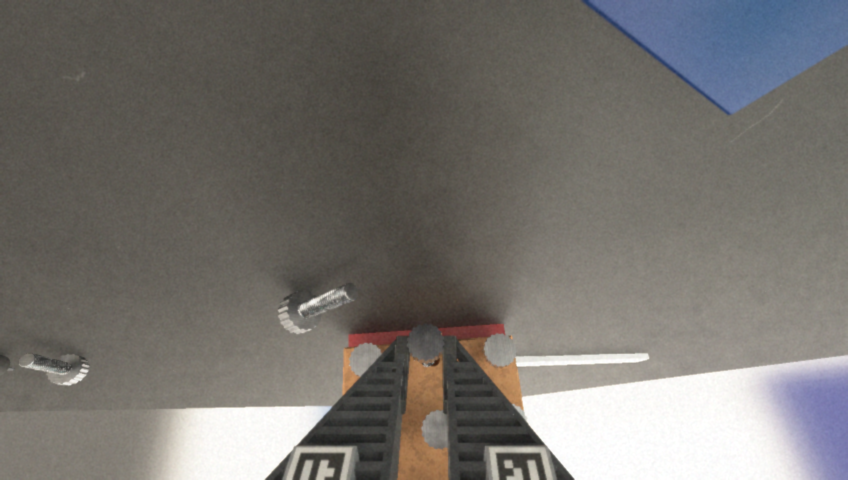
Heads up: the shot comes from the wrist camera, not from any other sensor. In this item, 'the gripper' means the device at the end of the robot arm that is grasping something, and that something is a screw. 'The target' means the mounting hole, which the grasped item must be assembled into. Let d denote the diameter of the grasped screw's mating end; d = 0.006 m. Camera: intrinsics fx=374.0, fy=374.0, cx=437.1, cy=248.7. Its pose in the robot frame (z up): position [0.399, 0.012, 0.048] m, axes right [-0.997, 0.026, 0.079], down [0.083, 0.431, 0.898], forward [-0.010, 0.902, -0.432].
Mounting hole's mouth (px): (433, 359)
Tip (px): (427, 360)
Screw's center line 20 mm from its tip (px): (426, 348)
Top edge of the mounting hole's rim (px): (433, 352)
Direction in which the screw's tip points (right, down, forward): [0.00, 0.50, 0.87]
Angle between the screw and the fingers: 61°

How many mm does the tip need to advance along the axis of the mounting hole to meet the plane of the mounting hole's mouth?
Can't tell exactly when looking along the axis: probably 0 to 7 mm. A side view would settle it.
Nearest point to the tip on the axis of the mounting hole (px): (433, 358)
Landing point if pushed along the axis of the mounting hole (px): (427, 362)

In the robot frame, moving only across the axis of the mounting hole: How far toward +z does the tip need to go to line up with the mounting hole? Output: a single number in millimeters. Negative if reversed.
-0.9

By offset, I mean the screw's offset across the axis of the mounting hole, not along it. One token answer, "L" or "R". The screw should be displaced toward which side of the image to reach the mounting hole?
R

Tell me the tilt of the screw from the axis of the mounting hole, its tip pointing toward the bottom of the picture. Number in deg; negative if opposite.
+4

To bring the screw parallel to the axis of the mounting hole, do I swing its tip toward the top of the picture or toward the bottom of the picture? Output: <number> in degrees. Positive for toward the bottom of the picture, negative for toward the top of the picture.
-4

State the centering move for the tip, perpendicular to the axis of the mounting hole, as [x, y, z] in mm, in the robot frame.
[-2.8, 0.2, -0.9]

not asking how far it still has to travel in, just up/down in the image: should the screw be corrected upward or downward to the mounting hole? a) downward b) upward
b

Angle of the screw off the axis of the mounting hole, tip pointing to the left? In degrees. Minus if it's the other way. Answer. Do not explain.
-2

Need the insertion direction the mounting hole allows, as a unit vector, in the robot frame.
[0.06, 1.00, 0.00]

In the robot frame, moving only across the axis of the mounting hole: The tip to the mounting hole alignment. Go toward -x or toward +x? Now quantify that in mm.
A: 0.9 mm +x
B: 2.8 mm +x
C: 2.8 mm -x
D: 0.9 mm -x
C

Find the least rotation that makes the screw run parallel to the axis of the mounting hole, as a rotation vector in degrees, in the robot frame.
[-4, 0, -2]
